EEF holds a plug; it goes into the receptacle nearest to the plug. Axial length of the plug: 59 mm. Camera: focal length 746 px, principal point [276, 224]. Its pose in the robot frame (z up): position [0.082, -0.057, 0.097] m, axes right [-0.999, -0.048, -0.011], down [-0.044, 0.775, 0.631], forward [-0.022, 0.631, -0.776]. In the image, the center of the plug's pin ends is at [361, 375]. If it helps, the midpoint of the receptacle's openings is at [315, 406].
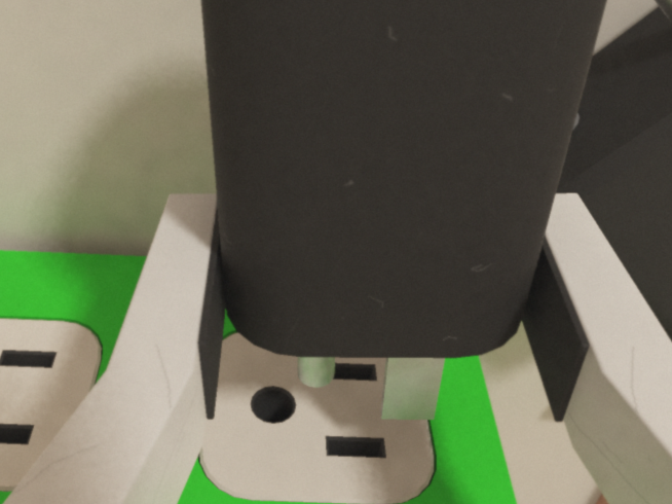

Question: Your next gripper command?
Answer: Tilt the plug's rear end 4 degrees right, pivoting on its tip. Move the plug 5.4 mm left and 0.9 mm away from the camera. Then guide it straight in.
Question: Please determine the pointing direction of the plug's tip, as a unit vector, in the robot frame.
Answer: [-0.06, 1.00, 0.01]
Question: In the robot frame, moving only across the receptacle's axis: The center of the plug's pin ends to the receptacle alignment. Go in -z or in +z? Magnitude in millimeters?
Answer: -z, 1.9 mm
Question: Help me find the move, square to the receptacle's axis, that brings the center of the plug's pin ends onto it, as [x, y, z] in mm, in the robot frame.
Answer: [5.1, 0.0, -1.9]
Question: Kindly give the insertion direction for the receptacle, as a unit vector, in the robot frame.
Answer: [0.00, 1.00, 0.00]
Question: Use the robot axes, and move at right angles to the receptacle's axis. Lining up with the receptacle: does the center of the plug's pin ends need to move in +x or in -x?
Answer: +x
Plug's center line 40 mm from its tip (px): [383, 100]
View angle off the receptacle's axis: 38 degrees
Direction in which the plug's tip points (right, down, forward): [0.02, 0.79, 0.62]
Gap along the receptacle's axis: 9.1 mm
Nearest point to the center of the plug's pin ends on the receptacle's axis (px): [321, 362]
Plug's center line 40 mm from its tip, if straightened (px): [411, 104]
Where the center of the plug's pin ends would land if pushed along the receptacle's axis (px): [353, 418]
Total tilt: 4 degrees
